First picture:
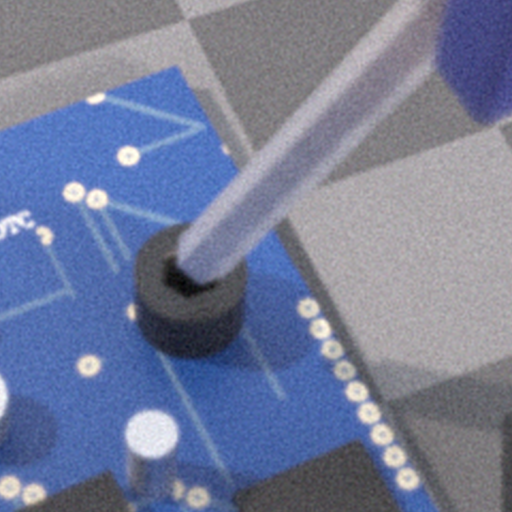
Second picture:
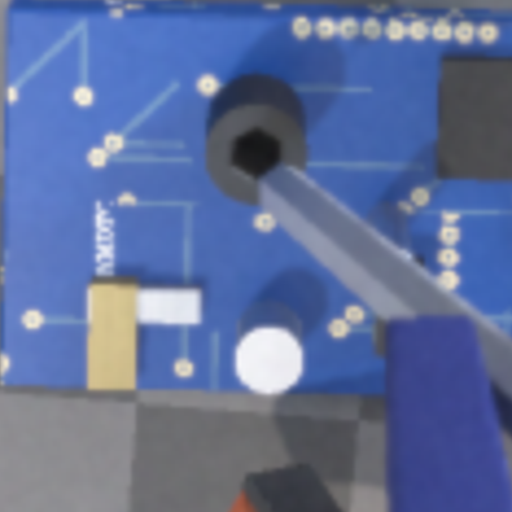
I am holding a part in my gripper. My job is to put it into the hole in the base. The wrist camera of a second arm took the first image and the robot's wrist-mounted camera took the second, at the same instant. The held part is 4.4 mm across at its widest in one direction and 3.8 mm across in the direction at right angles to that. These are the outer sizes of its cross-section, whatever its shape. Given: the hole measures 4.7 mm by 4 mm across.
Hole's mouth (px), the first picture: (190, 271)
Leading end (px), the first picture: (201, 258)
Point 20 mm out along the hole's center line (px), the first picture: (194, 124)
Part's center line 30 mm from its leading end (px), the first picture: (369, 84)
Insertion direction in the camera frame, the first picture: [-0.05, 0.51, 0.86]
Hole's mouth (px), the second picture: (256, 155)
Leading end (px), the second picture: (281, 189)
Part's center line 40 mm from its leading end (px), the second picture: (470, 350)
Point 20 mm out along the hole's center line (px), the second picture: (256, 285)
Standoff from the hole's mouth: 5.3 mm
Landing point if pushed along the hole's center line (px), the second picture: (280, 158)
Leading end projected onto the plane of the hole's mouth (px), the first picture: (199, 293)
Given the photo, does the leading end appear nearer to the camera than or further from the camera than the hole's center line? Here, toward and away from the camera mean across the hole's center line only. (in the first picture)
Nearer
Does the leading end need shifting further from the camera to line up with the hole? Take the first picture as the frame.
Yes
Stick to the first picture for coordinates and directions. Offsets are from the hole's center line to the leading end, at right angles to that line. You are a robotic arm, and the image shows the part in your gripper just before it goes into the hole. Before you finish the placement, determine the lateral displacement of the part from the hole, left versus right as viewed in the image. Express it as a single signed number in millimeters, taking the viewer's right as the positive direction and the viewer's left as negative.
+0.7 mm
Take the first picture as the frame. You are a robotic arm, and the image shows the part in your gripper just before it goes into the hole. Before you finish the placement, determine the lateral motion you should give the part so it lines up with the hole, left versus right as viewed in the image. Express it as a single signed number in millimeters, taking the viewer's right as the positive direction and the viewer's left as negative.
-0.7 mm
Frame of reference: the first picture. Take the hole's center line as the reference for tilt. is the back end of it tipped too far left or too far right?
right
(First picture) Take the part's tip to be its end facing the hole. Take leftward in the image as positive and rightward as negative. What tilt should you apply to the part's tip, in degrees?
-20°
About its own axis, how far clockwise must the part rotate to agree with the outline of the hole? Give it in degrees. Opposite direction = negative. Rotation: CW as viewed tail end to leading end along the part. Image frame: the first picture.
2
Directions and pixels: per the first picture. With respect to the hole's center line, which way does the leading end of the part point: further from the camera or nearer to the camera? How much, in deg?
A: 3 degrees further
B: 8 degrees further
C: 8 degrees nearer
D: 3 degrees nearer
B
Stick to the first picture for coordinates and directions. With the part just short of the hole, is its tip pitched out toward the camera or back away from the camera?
Back away from the camera
